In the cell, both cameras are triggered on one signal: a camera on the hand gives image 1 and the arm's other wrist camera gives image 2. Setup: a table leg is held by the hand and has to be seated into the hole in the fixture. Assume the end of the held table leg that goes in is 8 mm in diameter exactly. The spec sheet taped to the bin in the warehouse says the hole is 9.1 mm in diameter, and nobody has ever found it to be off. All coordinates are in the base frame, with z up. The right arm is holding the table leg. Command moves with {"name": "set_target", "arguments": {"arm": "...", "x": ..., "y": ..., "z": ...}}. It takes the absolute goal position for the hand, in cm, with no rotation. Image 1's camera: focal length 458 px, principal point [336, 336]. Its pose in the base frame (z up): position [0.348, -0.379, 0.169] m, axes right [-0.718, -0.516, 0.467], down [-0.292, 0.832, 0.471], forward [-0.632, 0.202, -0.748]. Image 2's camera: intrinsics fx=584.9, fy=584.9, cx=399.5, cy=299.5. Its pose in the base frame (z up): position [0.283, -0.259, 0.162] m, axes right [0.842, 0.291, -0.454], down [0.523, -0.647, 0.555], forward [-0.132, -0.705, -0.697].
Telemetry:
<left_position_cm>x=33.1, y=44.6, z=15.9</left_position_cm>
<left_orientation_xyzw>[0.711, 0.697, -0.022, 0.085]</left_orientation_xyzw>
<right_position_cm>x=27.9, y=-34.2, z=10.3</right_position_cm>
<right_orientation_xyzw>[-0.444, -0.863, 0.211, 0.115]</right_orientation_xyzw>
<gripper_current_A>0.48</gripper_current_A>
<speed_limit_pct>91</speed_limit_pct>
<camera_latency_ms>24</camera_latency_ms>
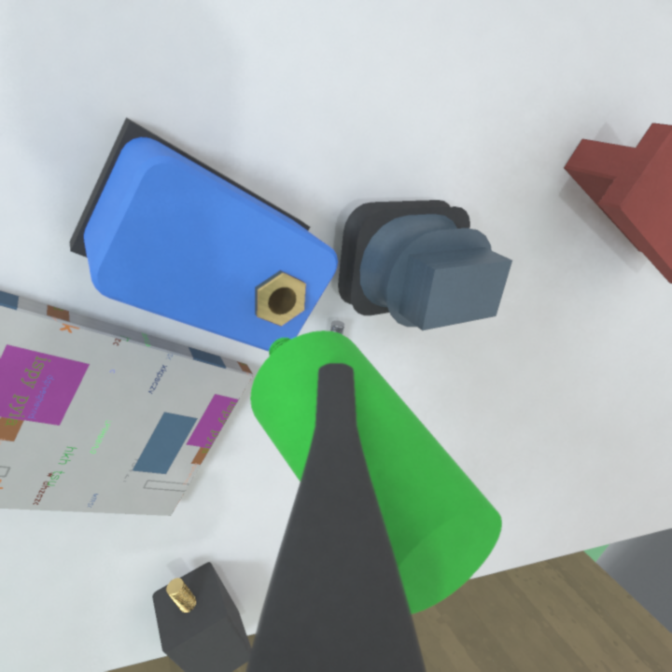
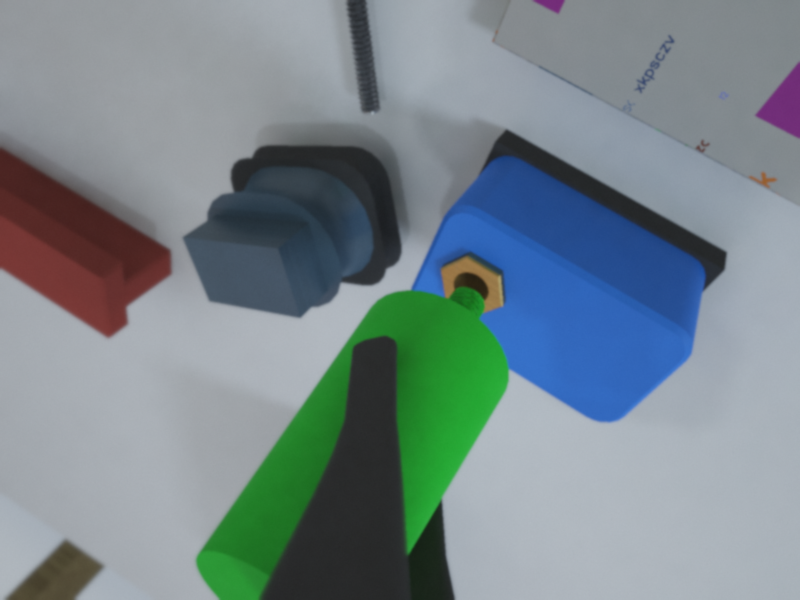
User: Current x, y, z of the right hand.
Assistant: x=27.9, y=-34.2, z=10.3
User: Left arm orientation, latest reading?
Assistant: [0.711, 0.697, -0.022, 0.085]
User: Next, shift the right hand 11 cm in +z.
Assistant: {"name": "set_target", "arguments": {"arm": "right", "x": 27.9, "y": -34.2, "z": 21.3}}
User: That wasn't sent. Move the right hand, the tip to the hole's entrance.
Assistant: {"name": "set_target", "arguments": {"arm": "right", "x": 27.7, "y": -35.1, "z": 8.8}}
